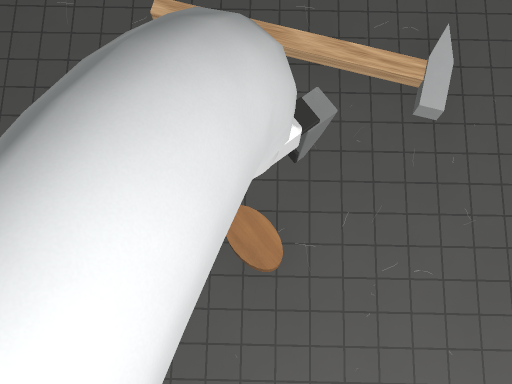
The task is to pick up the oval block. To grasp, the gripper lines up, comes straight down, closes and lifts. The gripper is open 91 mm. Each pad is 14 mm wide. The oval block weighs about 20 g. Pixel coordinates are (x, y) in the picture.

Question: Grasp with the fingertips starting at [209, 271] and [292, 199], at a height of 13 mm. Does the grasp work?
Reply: Yes
